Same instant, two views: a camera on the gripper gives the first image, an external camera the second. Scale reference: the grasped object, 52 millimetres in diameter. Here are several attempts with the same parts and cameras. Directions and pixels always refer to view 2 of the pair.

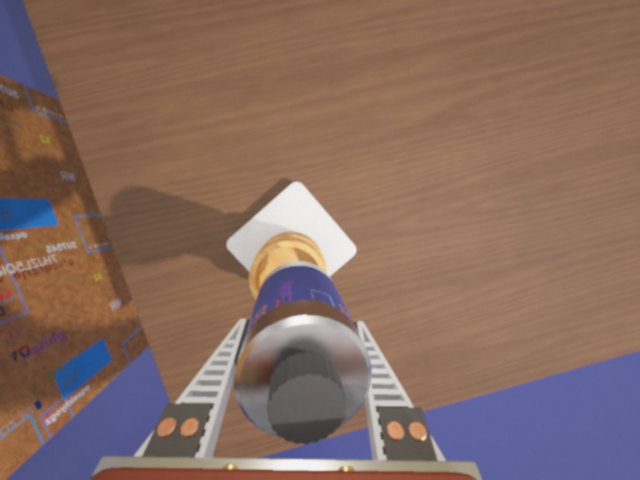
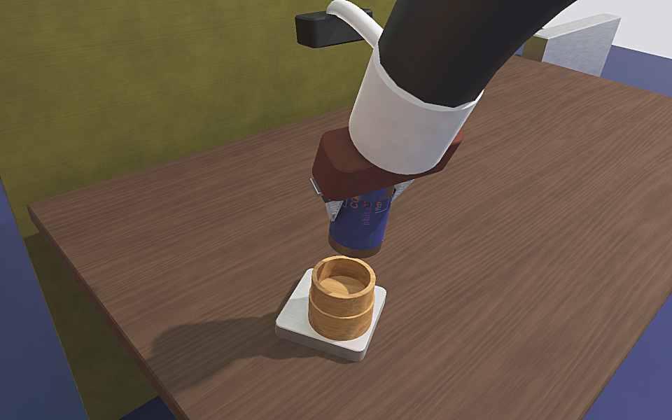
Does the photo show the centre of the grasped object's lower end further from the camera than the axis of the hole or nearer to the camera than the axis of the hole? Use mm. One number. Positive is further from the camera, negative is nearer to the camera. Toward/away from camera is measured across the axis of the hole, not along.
3
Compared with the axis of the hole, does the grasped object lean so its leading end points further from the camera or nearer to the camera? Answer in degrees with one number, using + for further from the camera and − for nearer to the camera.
1
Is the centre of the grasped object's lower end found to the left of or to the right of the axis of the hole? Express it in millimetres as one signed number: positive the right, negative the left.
7
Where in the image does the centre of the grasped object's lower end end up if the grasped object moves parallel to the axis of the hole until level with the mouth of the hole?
[351, 274]

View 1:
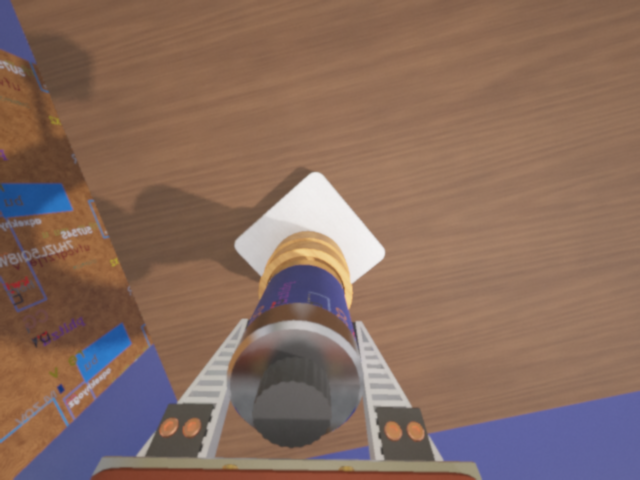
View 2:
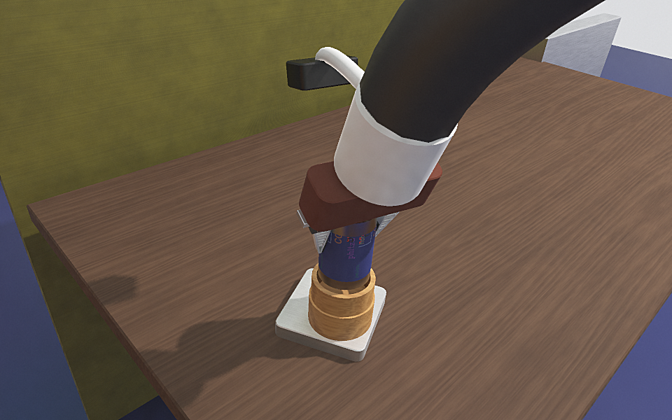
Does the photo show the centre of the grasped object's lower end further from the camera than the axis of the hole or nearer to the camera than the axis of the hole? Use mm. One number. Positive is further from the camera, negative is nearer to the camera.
0
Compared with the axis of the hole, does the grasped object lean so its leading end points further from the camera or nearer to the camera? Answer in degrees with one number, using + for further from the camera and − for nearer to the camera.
0
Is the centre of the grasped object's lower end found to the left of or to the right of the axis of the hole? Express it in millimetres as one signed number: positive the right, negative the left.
0
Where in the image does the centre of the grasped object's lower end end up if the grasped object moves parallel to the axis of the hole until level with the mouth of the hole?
[343, 275]

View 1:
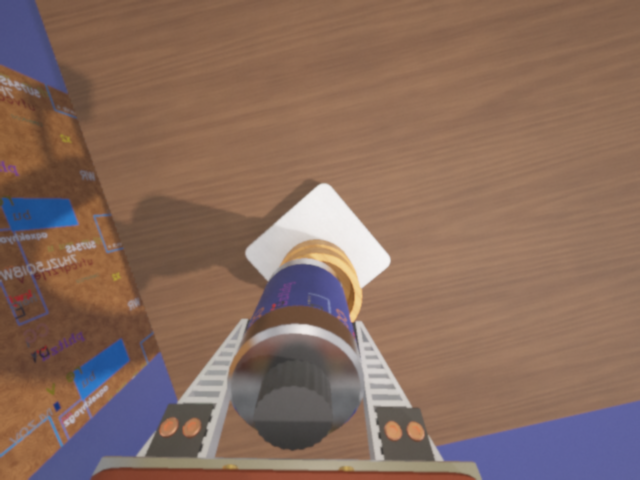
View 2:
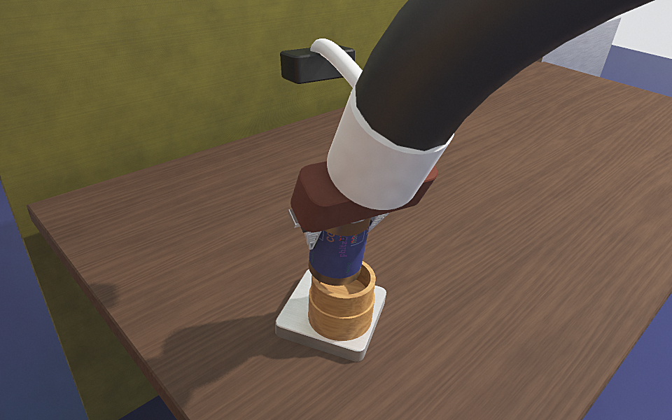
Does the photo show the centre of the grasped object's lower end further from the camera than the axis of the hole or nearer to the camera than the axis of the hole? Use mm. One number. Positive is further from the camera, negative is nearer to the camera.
0
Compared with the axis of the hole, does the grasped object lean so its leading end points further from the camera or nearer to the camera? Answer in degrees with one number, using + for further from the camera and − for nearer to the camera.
4
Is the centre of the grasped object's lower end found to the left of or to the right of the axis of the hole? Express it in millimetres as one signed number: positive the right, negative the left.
-10
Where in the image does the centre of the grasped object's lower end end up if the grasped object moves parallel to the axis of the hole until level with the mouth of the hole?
[333, 274]

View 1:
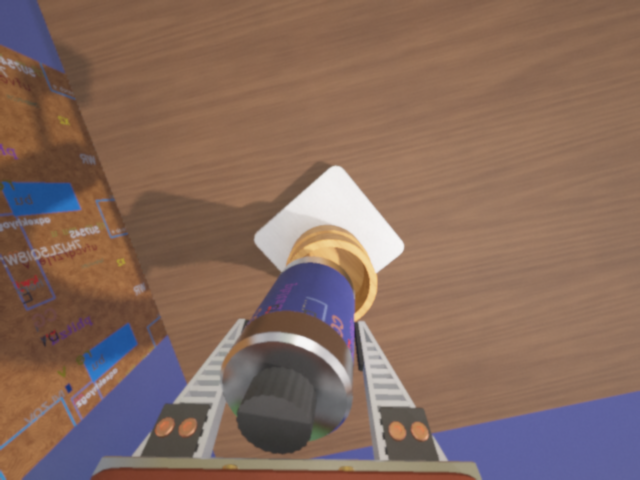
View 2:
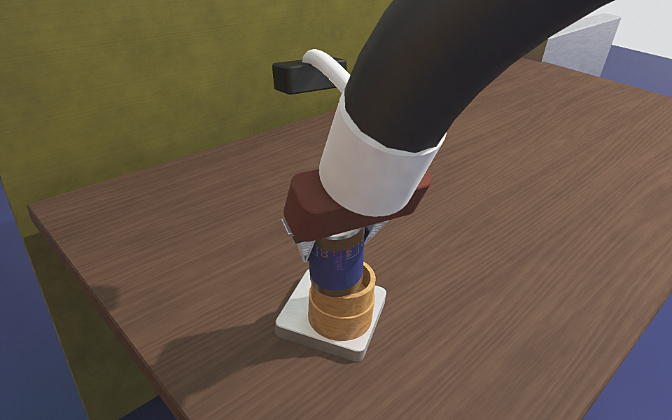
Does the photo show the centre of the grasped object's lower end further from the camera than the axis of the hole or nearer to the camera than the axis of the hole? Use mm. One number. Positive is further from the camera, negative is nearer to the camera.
-8
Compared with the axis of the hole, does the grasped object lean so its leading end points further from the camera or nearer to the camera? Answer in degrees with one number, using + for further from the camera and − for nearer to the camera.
9
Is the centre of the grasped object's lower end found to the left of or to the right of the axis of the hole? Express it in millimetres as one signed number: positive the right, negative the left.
-7
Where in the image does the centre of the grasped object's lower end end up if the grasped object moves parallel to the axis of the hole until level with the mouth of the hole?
[336, 280]
